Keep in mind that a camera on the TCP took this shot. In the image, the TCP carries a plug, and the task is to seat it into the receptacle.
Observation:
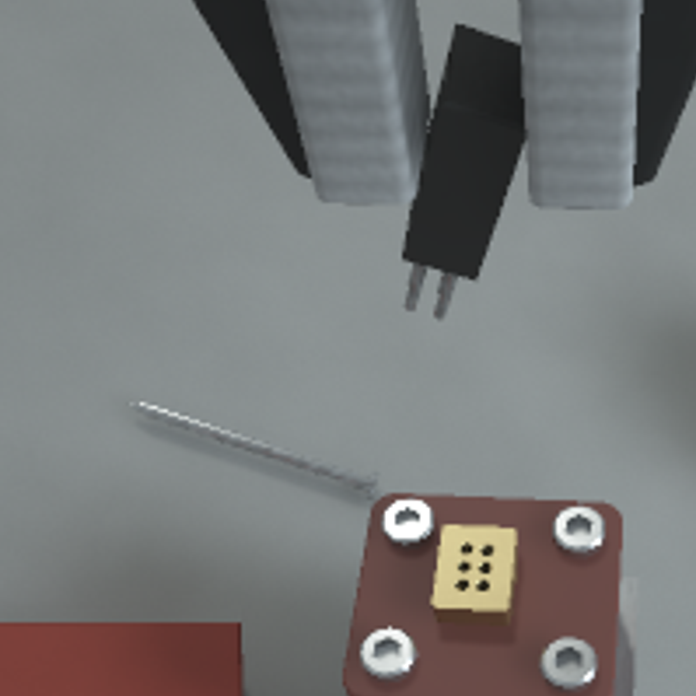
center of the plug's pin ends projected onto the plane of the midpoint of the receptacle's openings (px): [474, 566]

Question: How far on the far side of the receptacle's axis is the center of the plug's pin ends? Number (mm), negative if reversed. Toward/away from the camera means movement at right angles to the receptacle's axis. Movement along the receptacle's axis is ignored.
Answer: 0.0
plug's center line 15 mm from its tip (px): [470, 145]

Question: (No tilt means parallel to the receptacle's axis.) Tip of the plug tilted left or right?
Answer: Left

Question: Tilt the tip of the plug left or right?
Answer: Right

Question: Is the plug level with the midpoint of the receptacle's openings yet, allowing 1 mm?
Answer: no
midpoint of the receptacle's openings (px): [474, 567]

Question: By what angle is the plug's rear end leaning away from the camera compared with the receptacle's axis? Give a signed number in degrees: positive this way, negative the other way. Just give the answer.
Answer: -5

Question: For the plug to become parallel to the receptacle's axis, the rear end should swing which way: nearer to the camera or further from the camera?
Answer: further
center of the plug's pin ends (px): [428, 288]
